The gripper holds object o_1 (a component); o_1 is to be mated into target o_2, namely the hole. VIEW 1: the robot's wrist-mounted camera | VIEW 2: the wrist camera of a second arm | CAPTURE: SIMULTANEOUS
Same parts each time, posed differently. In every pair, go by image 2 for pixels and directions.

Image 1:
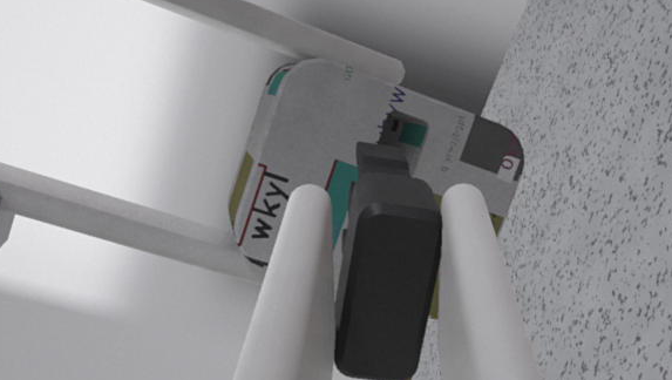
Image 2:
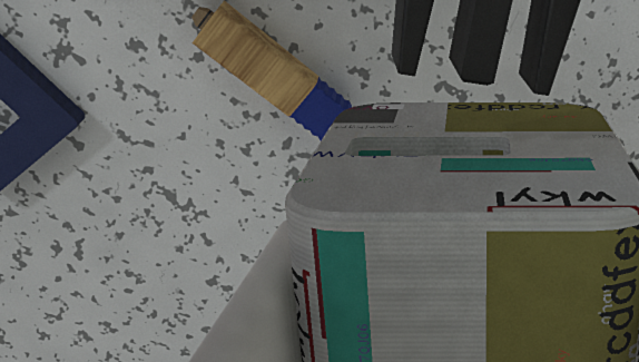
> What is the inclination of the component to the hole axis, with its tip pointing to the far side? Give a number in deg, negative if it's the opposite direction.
5.5
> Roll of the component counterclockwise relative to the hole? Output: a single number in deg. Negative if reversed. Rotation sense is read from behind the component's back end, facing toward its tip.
11.7
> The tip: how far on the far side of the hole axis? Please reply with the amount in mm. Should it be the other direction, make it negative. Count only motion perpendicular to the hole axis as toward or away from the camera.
-4.5
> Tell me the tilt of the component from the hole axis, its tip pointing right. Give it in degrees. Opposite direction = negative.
-11.8
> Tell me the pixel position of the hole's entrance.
(429, 145)

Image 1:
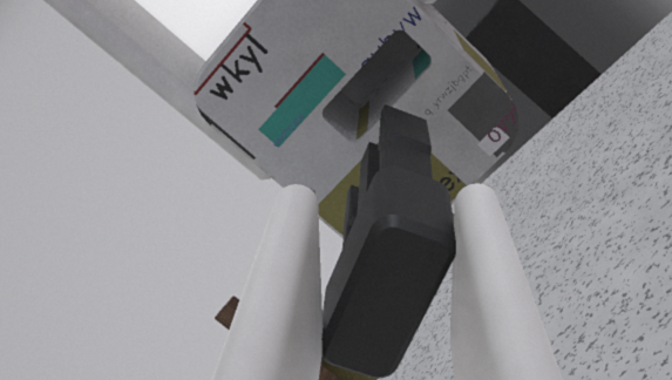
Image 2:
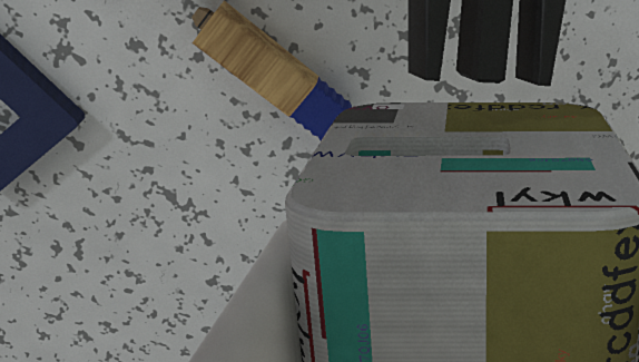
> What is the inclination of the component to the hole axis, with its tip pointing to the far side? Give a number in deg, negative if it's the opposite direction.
-4.6
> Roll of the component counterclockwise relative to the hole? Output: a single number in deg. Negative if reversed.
21.6
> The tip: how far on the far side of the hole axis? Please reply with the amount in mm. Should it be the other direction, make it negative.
7.8
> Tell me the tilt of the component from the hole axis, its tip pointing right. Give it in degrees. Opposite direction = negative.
-5.5
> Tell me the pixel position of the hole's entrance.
(429, 145)

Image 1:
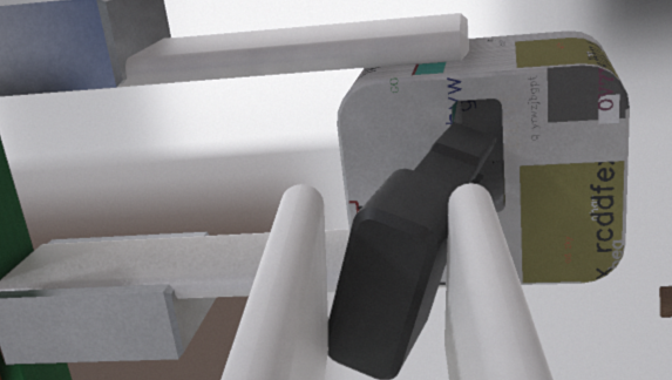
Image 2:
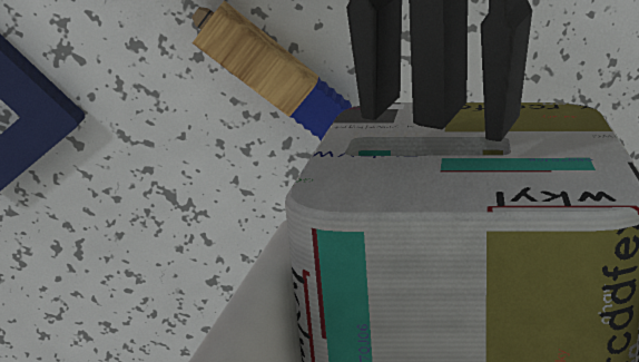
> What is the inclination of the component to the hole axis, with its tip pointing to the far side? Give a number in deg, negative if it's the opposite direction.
11.1
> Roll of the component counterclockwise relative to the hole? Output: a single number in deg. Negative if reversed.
-19.8
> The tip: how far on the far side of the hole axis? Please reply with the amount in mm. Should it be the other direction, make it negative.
-3.0
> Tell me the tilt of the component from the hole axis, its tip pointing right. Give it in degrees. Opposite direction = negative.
-0.2
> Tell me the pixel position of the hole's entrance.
(429, 145)

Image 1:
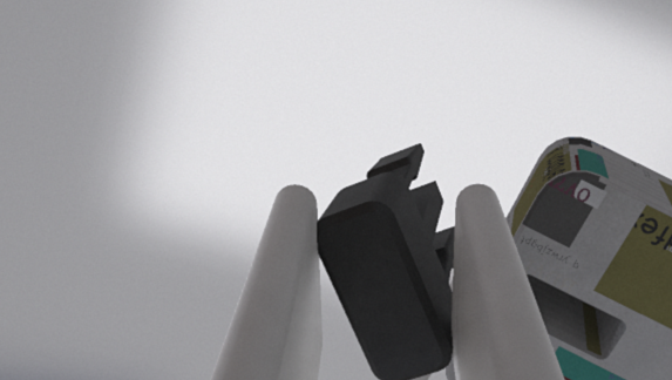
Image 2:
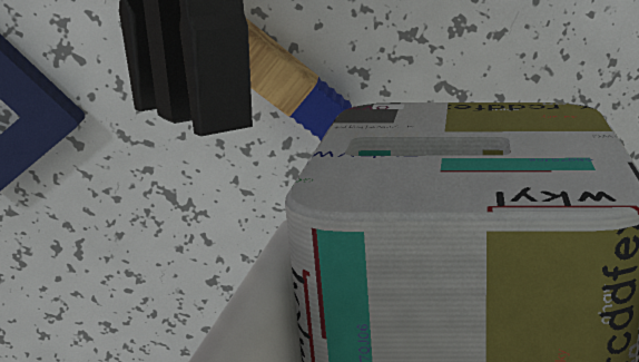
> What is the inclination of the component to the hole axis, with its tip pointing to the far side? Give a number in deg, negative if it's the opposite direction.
0.9
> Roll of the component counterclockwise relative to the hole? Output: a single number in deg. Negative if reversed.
-42.8
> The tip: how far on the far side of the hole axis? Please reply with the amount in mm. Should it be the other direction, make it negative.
13.9
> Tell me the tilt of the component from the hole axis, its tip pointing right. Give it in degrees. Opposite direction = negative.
-2.6
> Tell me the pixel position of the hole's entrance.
(429, 145)
